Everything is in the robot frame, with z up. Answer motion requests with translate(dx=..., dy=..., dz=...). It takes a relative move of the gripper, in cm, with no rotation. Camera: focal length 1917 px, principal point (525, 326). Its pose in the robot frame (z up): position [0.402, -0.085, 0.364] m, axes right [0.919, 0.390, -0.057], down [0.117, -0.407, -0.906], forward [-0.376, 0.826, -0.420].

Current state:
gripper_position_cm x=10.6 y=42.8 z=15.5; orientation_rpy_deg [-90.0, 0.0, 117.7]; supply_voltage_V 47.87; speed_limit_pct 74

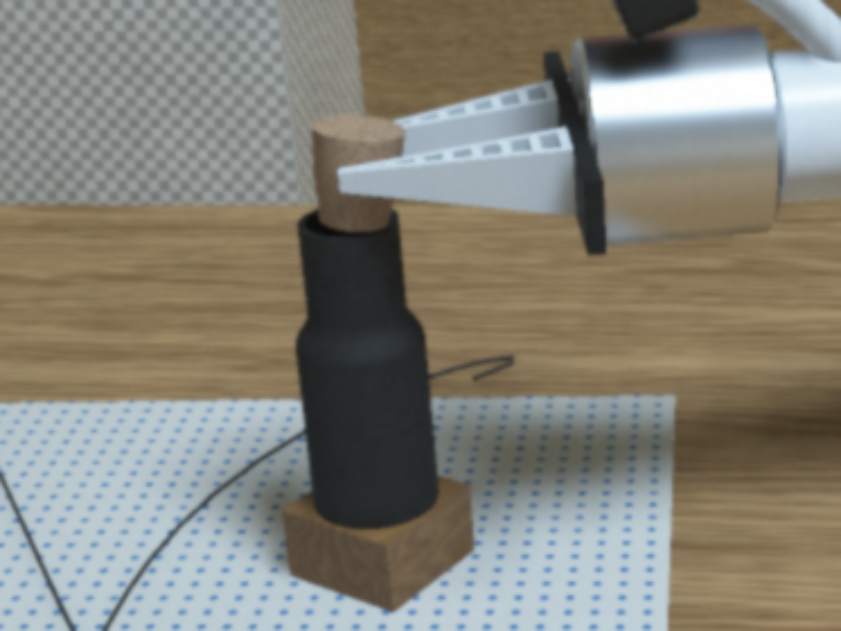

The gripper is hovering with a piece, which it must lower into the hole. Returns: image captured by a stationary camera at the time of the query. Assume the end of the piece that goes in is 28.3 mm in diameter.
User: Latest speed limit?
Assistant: 74%
